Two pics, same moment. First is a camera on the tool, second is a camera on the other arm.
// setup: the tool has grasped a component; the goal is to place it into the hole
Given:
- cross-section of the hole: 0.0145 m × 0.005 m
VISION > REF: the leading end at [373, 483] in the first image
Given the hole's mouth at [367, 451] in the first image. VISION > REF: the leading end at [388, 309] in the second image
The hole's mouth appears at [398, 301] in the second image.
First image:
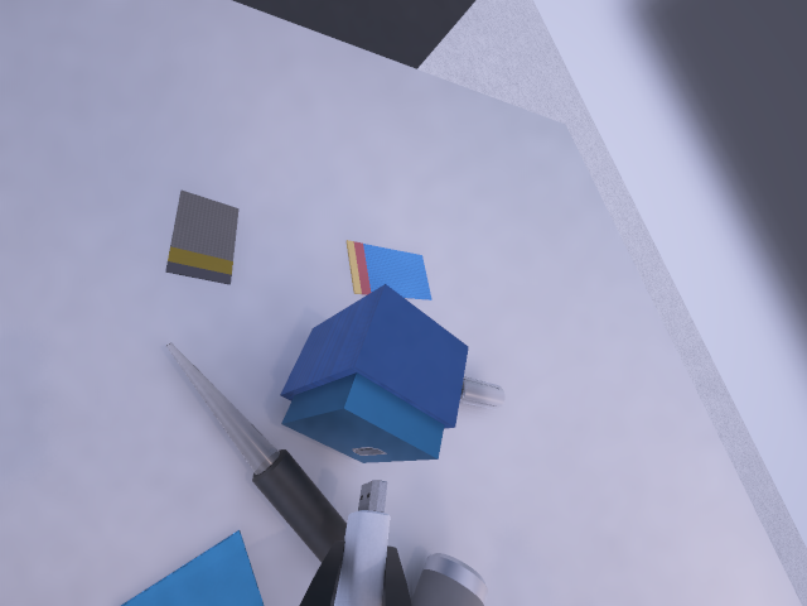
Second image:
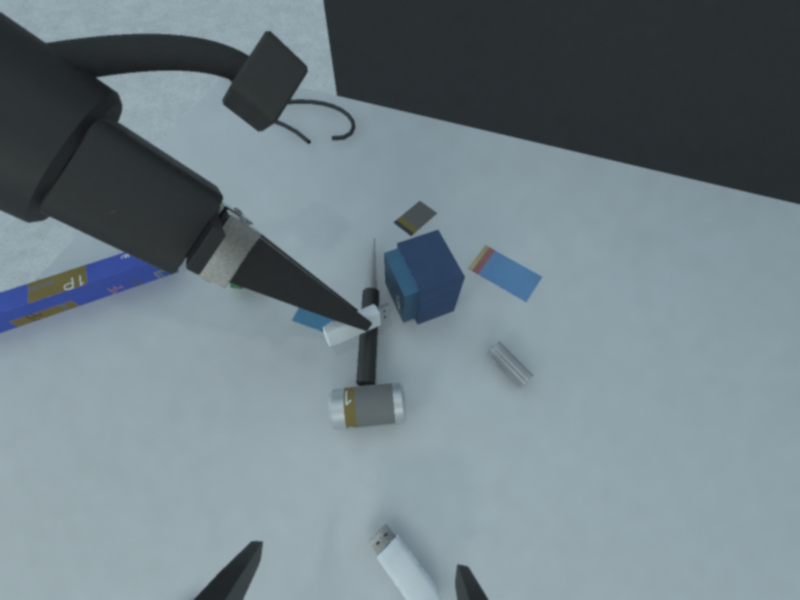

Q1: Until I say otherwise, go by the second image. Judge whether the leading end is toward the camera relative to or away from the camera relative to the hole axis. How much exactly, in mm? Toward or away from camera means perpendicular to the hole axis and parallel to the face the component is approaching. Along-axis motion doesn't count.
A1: Toward, 4.1 mm
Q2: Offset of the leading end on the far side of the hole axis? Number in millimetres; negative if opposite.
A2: -4.1
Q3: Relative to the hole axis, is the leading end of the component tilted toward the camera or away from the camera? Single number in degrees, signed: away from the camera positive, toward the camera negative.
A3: 8.2
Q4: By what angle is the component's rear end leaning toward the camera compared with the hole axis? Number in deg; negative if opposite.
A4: 8.2
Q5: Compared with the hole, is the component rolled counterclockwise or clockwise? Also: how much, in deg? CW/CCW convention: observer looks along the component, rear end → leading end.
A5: Counterclockwise, 14.6°
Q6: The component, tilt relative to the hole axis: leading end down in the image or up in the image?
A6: Up
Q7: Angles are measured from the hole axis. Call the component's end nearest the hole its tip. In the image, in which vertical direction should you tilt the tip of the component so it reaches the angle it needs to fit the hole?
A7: Down
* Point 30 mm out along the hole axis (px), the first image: [337, 551]
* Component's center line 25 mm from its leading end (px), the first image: [361, 576]
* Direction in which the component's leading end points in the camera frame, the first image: [0.09, -0.78, 0.62]
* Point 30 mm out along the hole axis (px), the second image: [359, 315]
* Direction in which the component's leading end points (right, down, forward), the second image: [0.87, -0.38, 0.32]
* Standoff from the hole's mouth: 9.3 mm
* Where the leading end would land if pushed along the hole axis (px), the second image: [400, 305]
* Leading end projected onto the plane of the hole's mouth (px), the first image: [380, 455]
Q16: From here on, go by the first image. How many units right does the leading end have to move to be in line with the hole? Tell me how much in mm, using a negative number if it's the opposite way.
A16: -4.9
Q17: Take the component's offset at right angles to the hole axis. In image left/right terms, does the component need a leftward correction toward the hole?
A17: Yes
